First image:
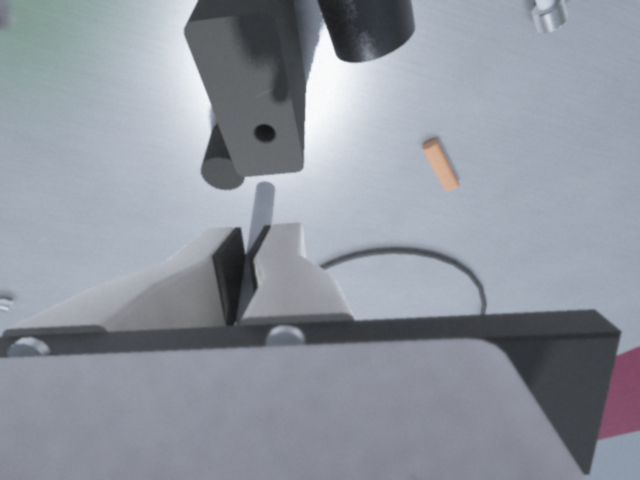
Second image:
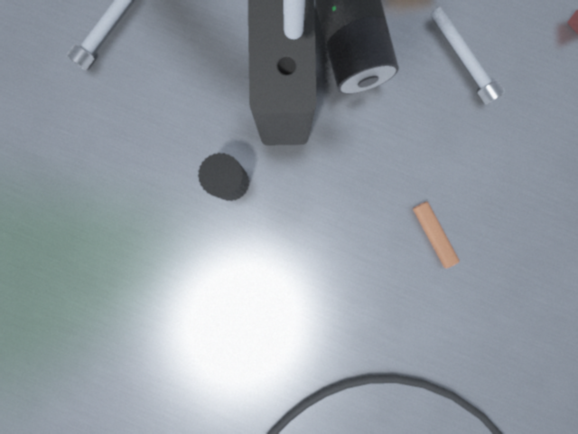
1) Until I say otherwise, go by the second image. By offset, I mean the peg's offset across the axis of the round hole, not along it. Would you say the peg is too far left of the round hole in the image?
No
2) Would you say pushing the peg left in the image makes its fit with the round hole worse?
No
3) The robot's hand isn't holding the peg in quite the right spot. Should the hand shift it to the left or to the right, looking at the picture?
It should shift it to the left.
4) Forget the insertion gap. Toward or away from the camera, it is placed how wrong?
Too much toward the camera
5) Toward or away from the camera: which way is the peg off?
Toward the camera
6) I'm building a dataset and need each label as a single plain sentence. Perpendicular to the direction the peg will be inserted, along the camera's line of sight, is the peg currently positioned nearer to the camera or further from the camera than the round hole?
It is positioned nearer to the camera.
